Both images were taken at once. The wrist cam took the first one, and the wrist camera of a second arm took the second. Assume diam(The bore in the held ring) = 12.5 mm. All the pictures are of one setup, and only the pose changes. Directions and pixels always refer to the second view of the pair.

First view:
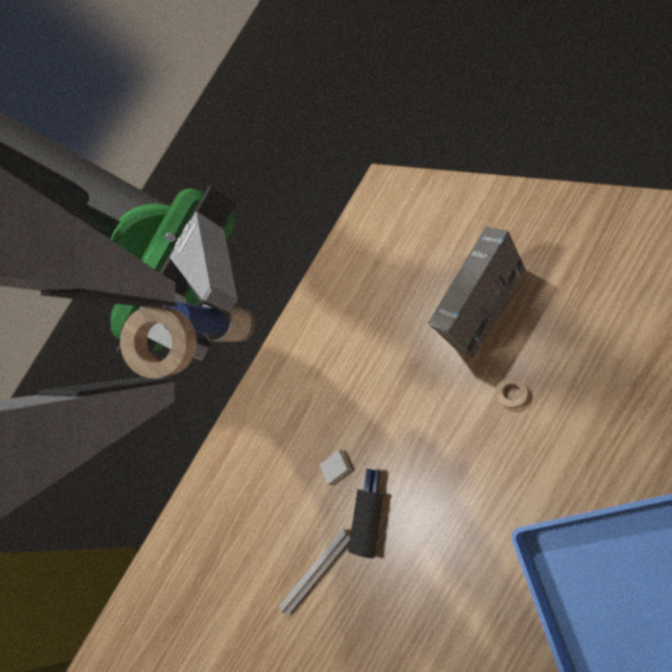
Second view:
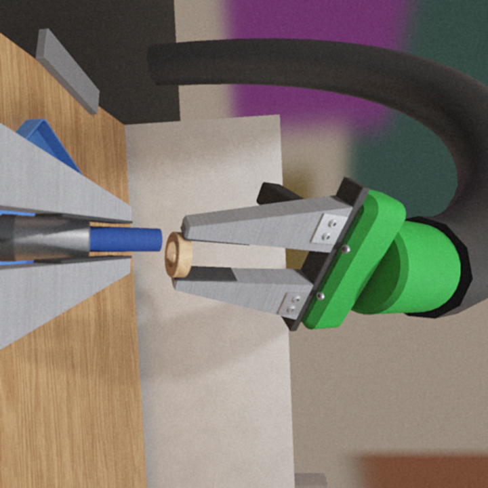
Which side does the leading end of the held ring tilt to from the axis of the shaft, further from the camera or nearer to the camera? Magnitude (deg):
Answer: Nearer, 0.6°
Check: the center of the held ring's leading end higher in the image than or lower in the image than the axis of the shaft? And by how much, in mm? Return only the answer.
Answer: Lower, 6.4 mm
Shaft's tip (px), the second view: (159, 239)
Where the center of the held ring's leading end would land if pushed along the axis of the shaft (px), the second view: (156, 254)
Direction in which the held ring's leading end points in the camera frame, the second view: [-0.84, -0.08, -0.54]

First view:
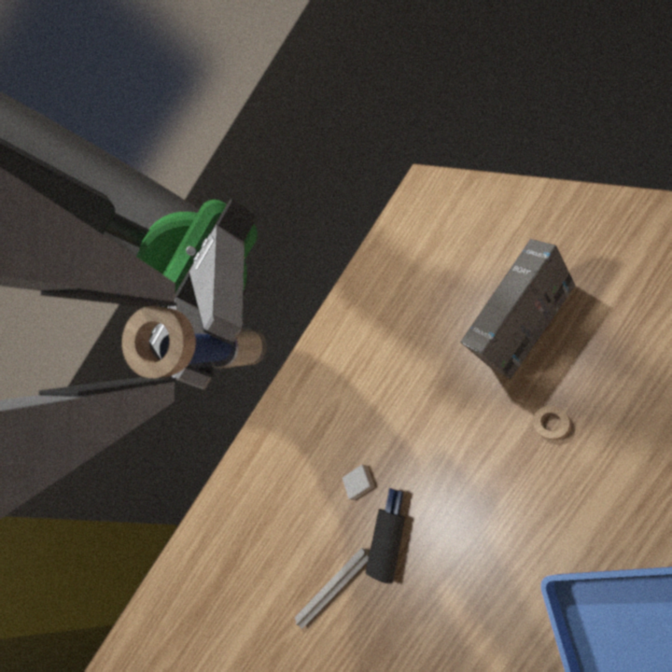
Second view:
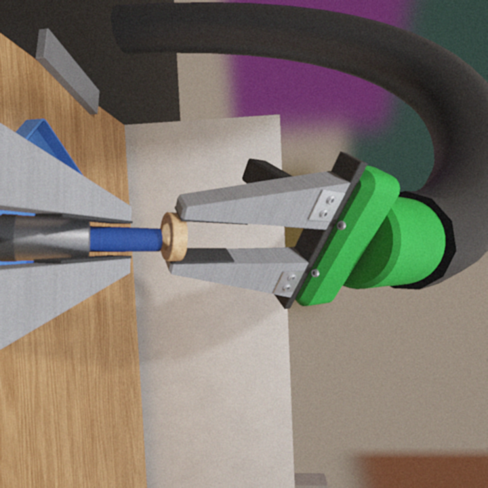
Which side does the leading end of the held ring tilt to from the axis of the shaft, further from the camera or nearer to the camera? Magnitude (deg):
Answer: Further, 0.3°
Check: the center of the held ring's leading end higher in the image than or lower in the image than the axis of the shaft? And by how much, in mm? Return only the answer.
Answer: Higher, 1.6 mm
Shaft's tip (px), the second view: (159, 239)
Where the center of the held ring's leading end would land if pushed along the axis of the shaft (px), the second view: (160, 236)
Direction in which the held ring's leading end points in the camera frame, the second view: [-0.85, -0.02, -0.52]

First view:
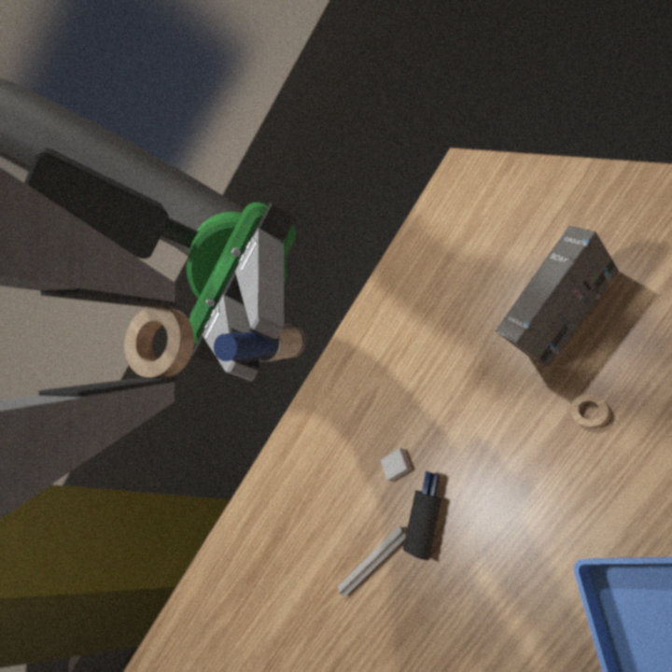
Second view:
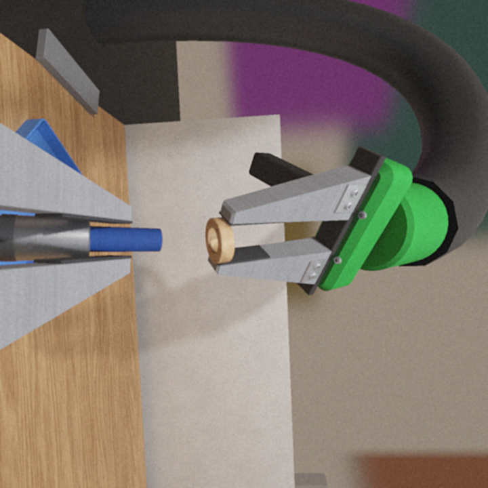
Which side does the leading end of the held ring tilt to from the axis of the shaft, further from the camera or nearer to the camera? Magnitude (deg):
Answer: Further, 5.0°
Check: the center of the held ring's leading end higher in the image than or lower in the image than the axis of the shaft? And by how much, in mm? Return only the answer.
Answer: Lower, 0.1 mm
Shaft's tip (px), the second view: (159, 239)
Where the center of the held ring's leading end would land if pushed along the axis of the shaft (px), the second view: (162, 240)
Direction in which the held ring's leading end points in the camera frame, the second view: [-0.89, 0.10, -0.45]

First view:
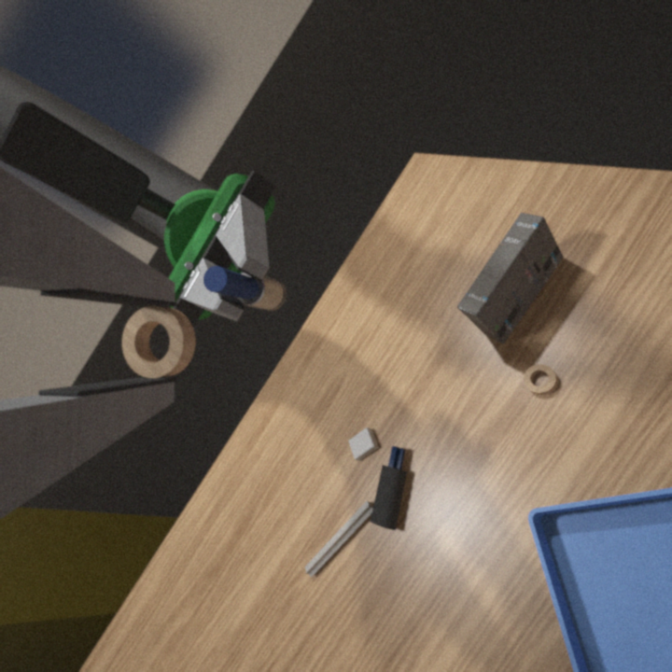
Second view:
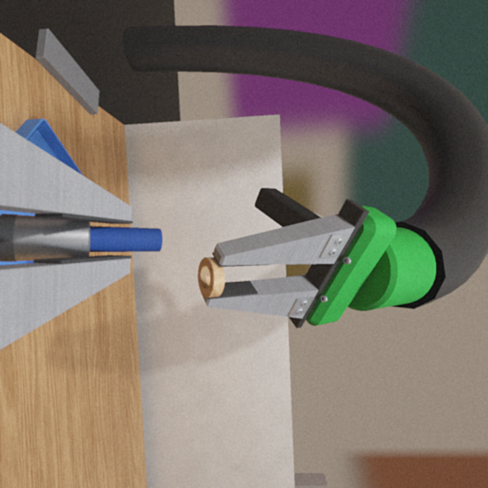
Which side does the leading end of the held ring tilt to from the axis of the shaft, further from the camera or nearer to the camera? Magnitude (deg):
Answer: 0.0°
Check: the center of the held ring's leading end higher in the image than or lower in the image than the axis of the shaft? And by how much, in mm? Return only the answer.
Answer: Lower, 18.5 mm
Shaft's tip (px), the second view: (159, 239)
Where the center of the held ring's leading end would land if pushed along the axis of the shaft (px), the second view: (150, 280)
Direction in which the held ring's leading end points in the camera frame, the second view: [-0.85, -0.02, -0.53]

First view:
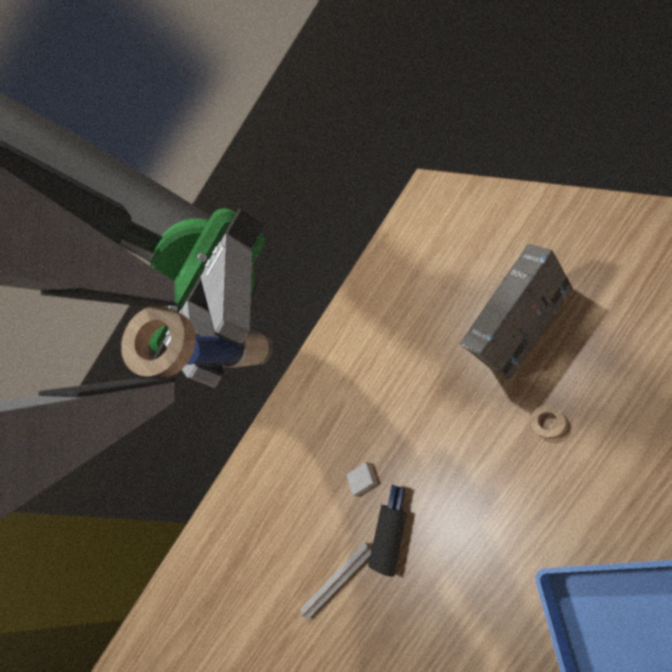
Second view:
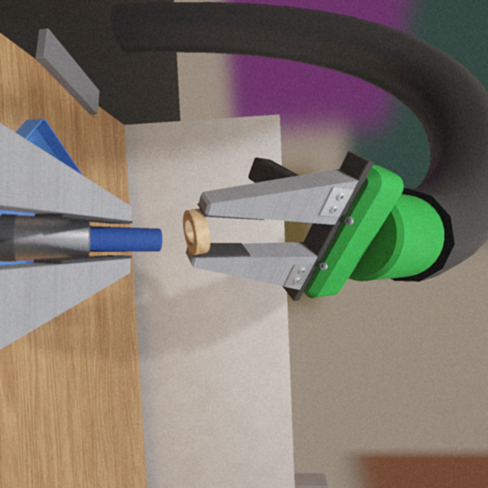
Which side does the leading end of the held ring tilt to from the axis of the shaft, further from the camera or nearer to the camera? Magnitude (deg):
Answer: Further, 5.5°
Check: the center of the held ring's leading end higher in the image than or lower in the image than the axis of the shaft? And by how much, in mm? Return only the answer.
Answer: Higher, 3.5 mm
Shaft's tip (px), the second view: (159, 239)
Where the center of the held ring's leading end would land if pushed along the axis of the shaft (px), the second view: (158, 231)
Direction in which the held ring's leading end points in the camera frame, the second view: [-0.88, 0.17, -0.44]

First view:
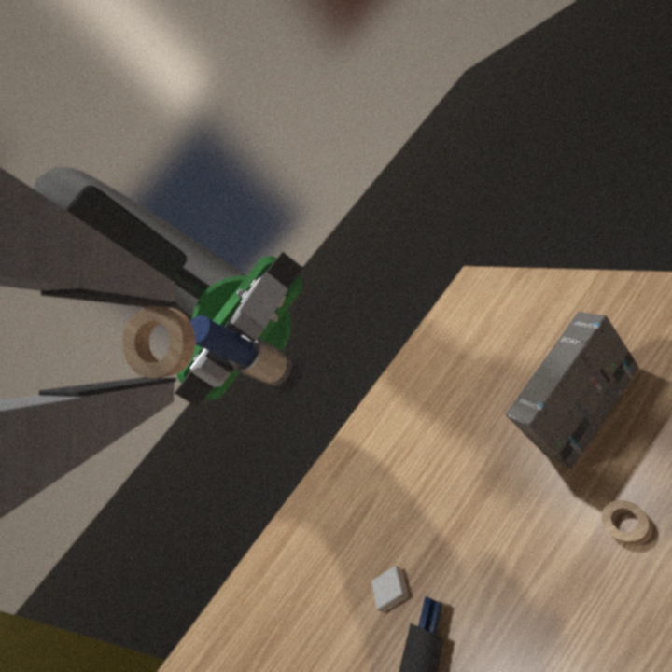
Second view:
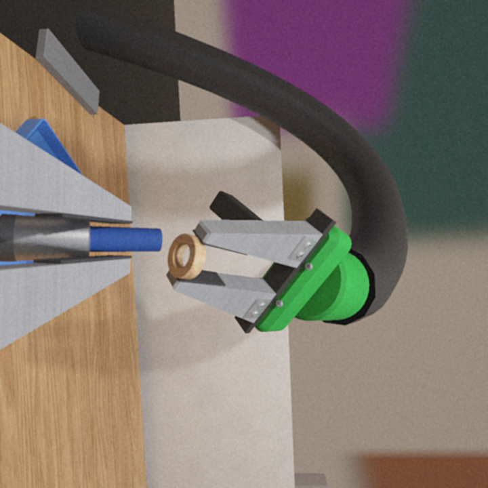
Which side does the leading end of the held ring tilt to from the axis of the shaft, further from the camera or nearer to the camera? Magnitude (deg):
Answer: Nearer, 17.8°
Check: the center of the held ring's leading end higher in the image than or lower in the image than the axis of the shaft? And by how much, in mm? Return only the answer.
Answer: Lower, 6.9 mm
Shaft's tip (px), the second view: (159, 239)
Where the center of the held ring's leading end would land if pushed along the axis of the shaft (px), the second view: (156, 255)
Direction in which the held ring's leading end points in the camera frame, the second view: [-0.64, -0.20, -0.75]
